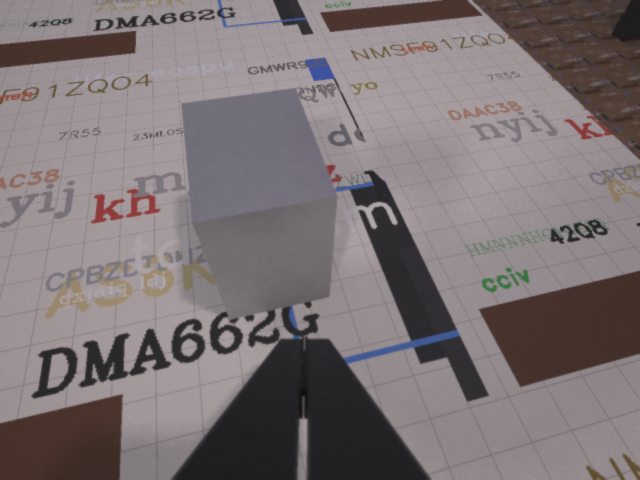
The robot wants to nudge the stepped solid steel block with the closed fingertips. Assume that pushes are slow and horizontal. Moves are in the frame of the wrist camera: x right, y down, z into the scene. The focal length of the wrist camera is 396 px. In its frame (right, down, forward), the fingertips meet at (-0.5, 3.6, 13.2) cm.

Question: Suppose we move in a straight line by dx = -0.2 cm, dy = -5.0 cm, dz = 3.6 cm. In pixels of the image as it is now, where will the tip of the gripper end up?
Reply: (303, 208)

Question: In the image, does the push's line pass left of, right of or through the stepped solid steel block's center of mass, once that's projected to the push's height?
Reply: Right of it

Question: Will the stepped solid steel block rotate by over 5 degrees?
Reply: Yes
